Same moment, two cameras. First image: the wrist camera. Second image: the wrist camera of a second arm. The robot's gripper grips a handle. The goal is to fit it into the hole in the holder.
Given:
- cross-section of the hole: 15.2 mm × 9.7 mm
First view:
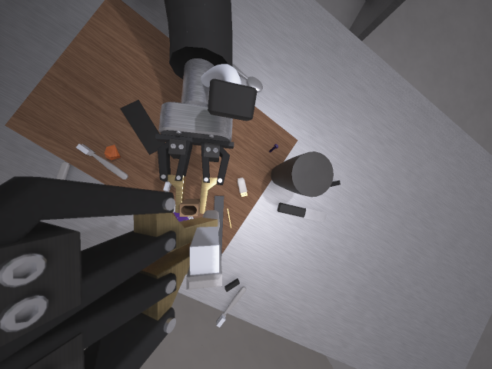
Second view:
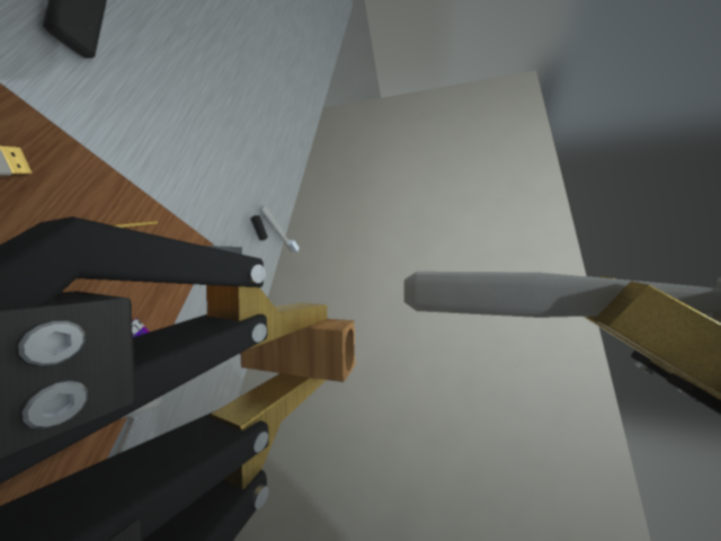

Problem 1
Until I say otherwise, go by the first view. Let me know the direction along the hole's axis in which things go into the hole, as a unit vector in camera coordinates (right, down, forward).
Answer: [-0.18, -0.04, 0.98]

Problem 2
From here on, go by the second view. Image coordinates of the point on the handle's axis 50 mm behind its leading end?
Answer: (588, 296)

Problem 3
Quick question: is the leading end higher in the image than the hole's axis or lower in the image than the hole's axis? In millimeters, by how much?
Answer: Higher, 21.2 mm

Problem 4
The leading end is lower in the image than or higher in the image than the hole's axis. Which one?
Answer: Higher

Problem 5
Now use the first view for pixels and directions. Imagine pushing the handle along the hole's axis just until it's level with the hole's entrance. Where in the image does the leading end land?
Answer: (211, 209)

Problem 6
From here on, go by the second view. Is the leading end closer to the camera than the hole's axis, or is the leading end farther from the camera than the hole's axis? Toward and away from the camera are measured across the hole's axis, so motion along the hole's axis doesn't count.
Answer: Closer

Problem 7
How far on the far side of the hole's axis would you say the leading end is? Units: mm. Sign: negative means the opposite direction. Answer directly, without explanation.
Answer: -7.2

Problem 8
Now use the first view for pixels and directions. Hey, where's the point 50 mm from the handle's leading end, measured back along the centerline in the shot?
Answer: (209, 230)

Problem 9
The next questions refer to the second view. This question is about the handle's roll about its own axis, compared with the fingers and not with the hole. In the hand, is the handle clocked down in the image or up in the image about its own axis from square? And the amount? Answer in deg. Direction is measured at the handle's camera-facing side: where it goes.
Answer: 0 degrees

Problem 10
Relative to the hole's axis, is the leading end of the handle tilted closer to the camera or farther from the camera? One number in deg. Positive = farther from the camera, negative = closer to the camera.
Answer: 0

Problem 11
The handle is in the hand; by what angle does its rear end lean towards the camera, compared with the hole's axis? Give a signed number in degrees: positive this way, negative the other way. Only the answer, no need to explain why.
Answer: 0

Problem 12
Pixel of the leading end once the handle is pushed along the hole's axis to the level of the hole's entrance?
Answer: (348, 289)

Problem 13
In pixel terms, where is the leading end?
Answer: (404, 290)

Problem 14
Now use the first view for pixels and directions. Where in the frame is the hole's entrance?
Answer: (188, 210)

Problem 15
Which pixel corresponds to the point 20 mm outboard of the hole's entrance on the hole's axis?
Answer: (185, 214)

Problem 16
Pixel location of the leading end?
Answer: (211, 213)

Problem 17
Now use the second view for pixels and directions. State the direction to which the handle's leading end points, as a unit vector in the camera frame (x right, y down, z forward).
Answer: [-0.96, -0.01, 0.28]

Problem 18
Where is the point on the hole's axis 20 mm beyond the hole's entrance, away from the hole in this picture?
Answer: (405, 355)

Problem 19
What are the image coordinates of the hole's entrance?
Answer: (349, 349)

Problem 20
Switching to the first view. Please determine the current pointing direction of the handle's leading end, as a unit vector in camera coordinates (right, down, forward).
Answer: [-0.18, -0.04, 0.98]
